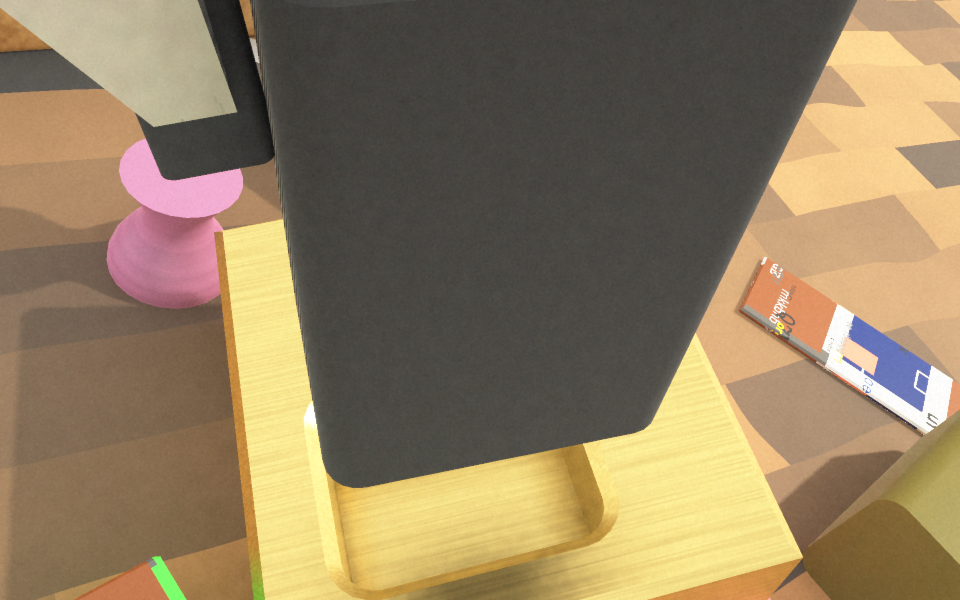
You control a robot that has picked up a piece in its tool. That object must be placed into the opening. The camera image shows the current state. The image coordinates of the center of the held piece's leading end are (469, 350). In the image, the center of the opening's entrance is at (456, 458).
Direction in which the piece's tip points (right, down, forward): [-0.08, 0.59, 0.80]
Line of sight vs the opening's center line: 25 deg
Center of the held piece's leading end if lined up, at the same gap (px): (447, 319)

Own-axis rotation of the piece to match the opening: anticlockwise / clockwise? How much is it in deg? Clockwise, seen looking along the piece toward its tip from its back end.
0 deg

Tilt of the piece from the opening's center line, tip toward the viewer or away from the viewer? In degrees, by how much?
Toward, 1 deg

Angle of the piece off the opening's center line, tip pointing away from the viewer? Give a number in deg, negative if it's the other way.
-1

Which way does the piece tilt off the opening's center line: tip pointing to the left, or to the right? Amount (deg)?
Left, 5 deg

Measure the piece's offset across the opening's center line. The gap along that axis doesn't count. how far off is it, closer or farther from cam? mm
closer, 4.5 mm

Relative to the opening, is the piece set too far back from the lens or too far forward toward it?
Too far forward toward the lens, 4.5 mm.
